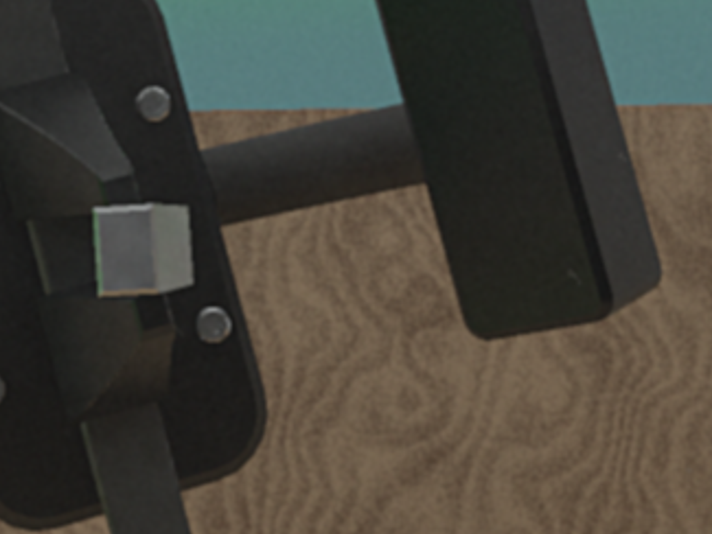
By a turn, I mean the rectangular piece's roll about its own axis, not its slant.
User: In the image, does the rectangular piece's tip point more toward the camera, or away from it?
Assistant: Toward

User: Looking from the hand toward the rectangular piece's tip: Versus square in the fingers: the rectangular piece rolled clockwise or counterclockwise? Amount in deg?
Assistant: 10.8 degrees counterclockwise

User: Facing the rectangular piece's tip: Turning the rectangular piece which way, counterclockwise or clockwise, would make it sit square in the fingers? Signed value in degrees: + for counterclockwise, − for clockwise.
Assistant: 10.8

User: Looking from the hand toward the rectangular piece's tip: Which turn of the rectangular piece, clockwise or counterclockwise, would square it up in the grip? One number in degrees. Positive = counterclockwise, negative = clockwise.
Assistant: -10.8
